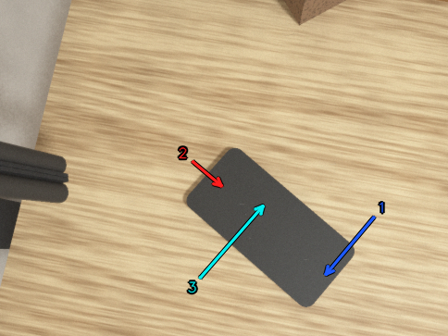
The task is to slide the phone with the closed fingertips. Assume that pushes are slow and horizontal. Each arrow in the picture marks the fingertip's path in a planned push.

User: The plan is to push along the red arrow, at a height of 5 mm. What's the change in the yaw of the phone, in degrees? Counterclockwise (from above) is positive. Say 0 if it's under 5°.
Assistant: 0
